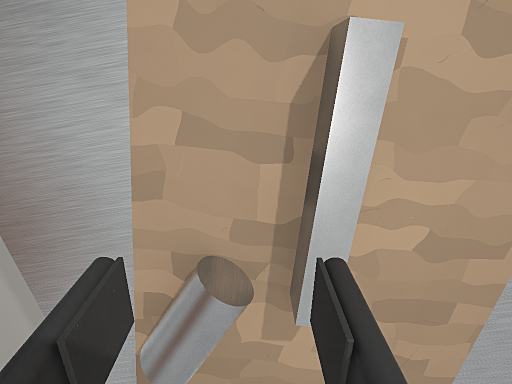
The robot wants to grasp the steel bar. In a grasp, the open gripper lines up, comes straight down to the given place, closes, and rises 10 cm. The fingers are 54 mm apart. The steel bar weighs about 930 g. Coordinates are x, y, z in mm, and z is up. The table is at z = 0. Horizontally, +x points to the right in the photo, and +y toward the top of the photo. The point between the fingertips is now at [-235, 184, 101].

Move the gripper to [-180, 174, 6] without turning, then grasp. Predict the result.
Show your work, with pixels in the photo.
Open fingertips: [281, 196] and [369, 197]
Their height above the table: 6 mm
Way in: clear.
The fingers overlap it by 24 mm from their tips.
Width at the pads: 24 mm
Once gripped, the pads press on it head-on.
Weight: about 930 g
Center of mass: [331, 193], 6 mm horizontally from the middle of where it's gripped
The pads can hold that.
Answer: It's held firmly, and lifts cleanly.

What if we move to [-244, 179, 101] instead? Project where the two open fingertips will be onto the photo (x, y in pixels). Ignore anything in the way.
[99, 303] and [280, 302]

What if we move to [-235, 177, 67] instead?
[163, 247] and [295, 248]
